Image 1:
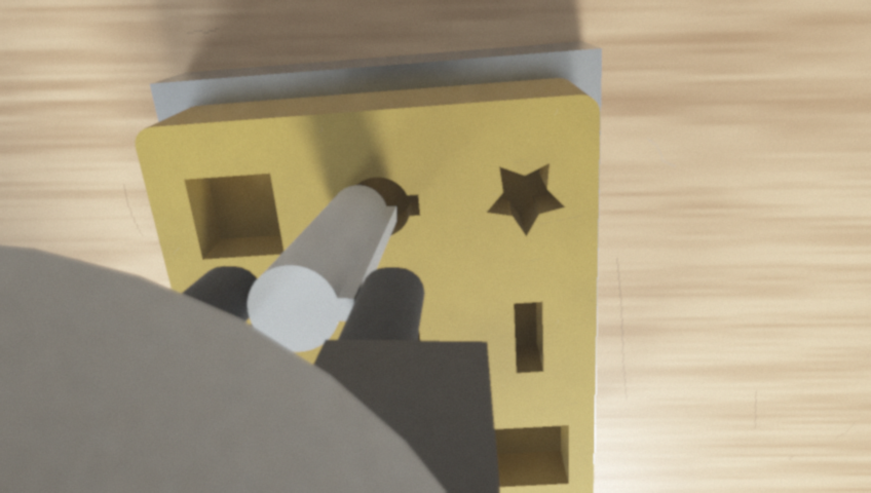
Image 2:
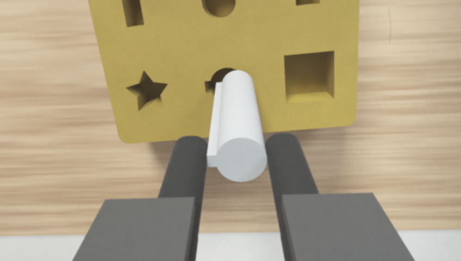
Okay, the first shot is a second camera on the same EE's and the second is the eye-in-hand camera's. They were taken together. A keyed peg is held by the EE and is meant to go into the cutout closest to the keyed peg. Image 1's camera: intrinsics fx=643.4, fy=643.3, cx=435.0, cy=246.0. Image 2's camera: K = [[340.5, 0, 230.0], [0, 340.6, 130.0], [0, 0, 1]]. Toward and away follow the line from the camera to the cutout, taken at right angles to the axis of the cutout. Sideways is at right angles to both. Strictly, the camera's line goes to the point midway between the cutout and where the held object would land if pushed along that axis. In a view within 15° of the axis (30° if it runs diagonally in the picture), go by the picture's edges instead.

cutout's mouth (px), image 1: (378, 207)
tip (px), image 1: (359, 213)
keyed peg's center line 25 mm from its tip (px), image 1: (344, 234)
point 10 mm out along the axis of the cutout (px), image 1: (375, 218)
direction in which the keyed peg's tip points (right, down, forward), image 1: [0.04, -0.28, 0.96]
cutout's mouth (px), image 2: (227, 85)
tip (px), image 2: (237, 85)
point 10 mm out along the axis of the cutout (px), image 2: (226, 89)
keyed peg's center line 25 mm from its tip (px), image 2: (238, 102)
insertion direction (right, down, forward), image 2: [0.03, -0.34, 0.94]
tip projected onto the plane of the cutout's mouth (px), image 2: (237, 84)
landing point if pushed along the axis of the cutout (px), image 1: (360, 209)

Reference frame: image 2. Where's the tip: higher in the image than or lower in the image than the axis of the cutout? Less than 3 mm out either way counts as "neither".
neither

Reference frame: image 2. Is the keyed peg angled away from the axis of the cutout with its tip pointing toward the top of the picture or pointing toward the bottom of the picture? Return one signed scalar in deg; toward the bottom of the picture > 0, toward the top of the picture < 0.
-6

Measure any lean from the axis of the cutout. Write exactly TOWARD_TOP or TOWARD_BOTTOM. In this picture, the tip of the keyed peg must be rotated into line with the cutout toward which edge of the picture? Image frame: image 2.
TOWARD_BOTTOM

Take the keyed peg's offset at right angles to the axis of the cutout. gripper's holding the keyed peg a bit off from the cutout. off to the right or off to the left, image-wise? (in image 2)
to the right

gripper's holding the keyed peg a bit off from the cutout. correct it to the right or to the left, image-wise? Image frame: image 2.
to the left

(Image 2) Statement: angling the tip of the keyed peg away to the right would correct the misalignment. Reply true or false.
true

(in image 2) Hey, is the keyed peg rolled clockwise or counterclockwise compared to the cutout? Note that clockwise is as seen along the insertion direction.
clockwise

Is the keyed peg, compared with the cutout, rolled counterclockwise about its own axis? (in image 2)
no

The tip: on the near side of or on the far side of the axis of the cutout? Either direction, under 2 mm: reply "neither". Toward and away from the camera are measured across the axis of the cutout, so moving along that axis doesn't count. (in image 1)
far side

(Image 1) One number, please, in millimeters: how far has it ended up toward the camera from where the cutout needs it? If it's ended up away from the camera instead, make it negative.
-2 mm
